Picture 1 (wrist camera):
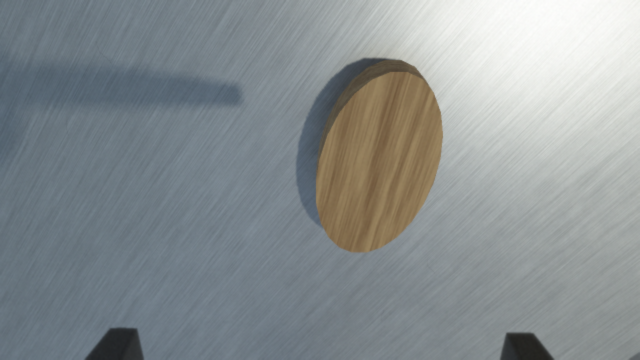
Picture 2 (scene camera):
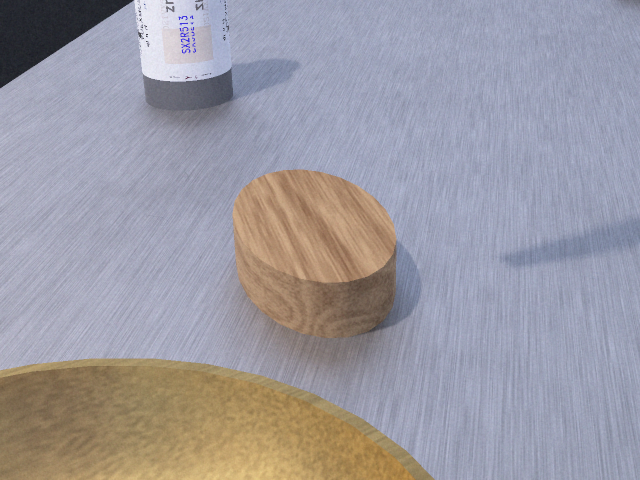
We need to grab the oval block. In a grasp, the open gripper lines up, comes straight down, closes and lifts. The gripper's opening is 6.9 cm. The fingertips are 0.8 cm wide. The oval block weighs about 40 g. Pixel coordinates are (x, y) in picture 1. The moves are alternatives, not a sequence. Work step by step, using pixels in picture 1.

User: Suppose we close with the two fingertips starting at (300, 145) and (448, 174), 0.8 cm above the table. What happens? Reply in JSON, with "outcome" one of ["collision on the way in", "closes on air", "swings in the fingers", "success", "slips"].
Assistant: Way in: clear.
The fingers overlap it by 1.1 cm from their tips.
Width at the pads: 5.0 cm
Once gripped, the pads press on it head-on.
Weight: about 40 g
Center of mass: (375, 161), 0.1 cm horizontally from the middle of where it's gripped
The pads can hold that.
Answer: {"outcome": "success"}

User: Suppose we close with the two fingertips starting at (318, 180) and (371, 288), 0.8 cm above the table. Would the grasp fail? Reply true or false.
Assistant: Way in: a finger hits the oval block at (315, 192).
Answer: true

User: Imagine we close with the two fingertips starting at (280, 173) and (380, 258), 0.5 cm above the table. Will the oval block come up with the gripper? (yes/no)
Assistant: Way in: clear.
The fingers overlap it by 1.4 cm from their tips.
They meet a corner or a slope.
That's too steep for friction to hold.
Answer: no

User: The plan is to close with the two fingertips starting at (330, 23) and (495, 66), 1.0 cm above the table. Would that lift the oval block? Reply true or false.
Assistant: Way in: clear.
Between the pads: nothing. They close 0.5 cm to the side of it.
Answer: false

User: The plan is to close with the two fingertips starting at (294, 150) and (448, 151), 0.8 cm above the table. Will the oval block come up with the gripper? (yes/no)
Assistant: Way in: clear.
The fingers overlap it by 1.1 cm from their tips.
Width at the pads: 5.1 cm
Once gripped, the pads press on it head-on.
Weight: about 40 g
Center of mass: (375, 161), 0.5 cm horizontally from the middle of where it's gripped
The pads can hold that.
Answer: yes

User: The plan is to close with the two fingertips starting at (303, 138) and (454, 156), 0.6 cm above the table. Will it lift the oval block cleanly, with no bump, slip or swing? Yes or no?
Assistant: Way in: clear.
The fingers overlap it by 1.3 cm from their tips.
Width at the pads: 5.0 cm
Once gripped, the pads press on it head-on.
Weight: about 40 g
Center of mass: (375, 161), 0.6 cm horizontally from the middle of where it's gripped
The pads can hold that.
Answer: Yes

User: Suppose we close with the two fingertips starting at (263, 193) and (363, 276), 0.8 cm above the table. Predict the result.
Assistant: Way in: clear.
Between the pads: nothing. They close 0.5 cm to the side of it.
Answer: The fingers miss it, and close on air.

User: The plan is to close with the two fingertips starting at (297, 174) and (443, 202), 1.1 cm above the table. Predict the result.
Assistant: Way in: clear.
The fingers overlap it by 0.8 cm from their tips.
Width at the pads: 4.9 cm
Once gripped, the pads press on it about 5° from head-on.
Weight: about 40 g
Center of mass: (375, 161), 1.3 cm horizontally from the middle of where it's gripped
The pads can hold that.
Answer: It's held firmly, and lifts cleanly.
